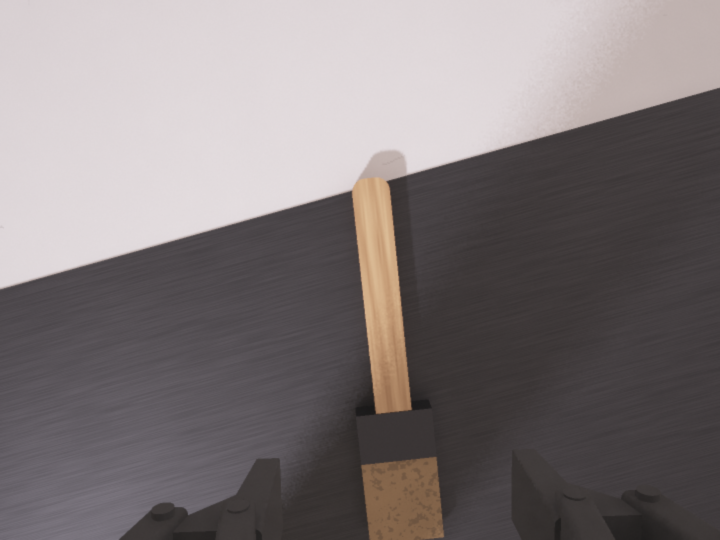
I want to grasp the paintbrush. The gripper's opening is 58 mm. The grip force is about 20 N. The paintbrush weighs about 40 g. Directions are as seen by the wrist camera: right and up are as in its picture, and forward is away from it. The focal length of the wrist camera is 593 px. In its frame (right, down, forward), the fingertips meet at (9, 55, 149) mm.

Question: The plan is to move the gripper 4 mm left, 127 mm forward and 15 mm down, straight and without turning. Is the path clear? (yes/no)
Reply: yes
